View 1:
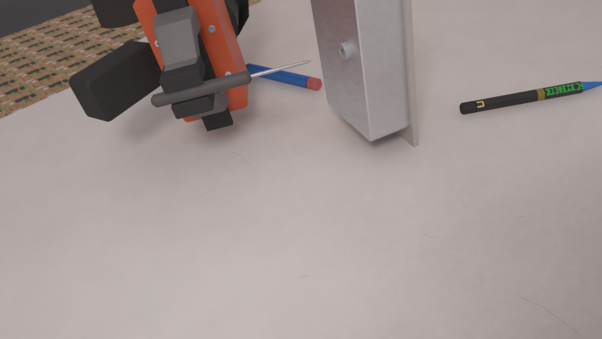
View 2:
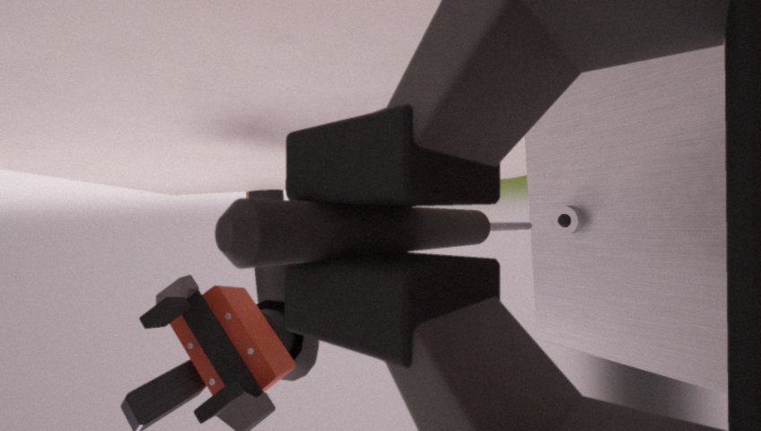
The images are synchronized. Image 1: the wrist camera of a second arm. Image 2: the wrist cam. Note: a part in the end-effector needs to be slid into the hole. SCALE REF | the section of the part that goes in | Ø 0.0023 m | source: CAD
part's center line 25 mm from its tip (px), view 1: (271, 70)
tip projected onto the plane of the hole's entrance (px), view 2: (567, 221)
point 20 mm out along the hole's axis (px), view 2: (526, 224)
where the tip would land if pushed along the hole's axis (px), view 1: (340, 50)
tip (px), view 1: (312, 60)

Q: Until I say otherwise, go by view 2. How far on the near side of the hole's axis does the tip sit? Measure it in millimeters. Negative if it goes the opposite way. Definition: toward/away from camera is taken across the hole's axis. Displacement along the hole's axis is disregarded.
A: 1.2

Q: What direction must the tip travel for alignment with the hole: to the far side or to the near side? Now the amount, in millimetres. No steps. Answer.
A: 1.2 mm to the far side
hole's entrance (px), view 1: (341, 51)

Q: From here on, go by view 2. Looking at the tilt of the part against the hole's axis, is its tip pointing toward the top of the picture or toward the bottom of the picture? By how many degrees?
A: 2 deg down

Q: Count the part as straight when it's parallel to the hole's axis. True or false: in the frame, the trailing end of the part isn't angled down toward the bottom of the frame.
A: True
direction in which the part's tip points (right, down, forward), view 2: [0.64, 0.01, 0.77]

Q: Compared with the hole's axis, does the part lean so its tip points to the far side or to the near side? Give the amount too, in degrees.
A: 19 deg to the far side

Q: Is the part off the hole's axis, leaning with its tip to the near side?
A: no
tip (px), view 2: (531, 225)
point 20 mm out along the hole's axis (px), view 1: (311, 62)
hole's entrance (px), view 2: (564, 220)
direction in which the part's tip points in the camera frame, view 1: [0.97, -0.24, -0.07]

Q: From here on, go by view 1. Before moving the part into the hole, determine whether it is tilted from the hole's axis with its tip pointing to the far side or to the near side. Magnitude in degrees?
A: 18 deg to the near side

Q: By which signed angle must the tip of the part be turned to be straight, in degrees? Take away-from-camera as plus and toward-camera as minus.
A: +18°
